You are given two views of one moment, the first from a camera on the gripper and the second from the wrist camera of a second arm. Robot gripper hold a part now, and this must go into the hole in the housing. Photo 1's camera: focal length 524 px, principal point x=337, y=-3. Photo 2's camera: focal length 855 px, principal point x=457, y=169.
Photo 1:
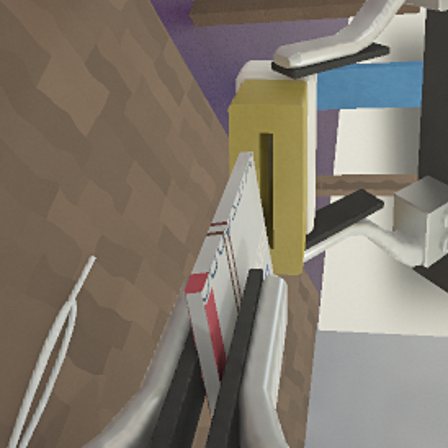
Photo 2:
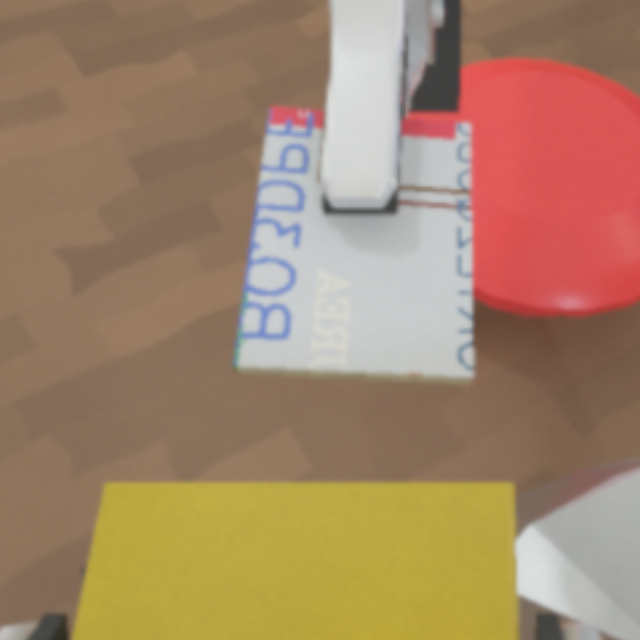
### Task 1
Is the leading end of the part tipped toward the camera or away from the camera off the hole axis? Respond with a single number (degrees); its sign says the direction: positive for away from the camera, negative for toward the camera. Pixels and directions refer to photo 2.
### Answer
0
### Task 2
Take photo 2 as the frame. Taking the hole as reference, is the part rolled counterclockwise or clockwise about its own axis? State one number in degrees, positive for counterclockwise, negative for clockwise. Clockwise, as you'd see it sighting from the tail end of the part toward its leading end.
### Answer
+9
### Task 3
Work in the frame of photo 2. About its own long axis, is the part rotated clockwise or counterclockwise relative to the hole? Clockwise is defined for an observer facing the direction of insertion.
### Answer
Counterclockwise
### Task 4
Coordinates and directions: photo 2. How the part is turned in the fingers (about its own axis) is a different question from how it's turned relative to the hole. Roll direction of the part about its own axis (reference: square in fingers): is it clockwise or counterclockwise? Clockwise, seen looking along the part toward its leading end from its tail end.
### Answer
Counterclockwise
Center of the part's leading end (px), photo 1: x=257, y=216
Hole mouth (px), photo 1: x=266, y=192
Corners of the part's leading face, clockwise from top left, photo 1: x=239, y=152, x=252, y=150, x=274, y=277, x=262, y=278
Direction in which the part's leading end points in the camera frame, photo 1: [0.00, -0.18, 0.98]
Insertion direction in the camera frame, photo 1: [0.00, -0.18, 0.98]
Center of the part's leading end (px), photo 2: x=354, y=376
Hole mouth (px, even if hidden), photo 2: x=319, y=499
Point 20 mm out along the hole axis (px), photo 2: x=335, y=301
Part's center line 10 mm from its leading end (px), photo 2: x=360, y=285
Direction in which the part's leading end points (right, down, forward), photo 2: [0.00, 0.85, -0.53]
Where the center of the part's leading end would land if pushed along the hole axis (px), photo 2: x=346, y=498
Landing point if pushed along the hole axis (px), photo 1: x=267, y=180
